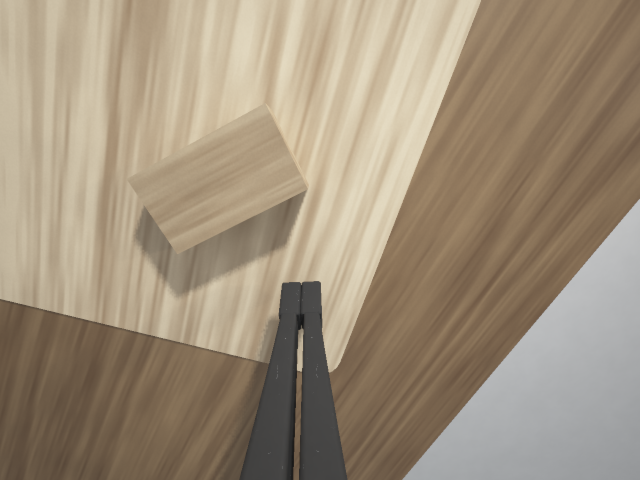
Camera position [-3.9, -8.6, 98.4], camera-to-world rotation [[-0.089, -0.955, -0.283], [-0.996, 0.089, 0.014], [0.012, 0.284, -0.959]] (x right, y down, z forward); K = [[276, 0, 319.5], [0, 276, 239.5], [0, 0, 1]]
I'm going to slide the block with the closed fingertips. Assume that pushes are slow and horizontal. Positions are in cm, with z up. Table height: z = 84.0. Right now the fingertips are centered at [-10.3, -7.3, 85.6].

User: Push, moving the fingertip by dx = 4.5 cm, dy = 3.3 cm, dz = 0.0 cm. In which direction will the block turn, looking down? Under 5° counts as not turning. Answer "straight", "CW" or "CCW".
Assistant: CW
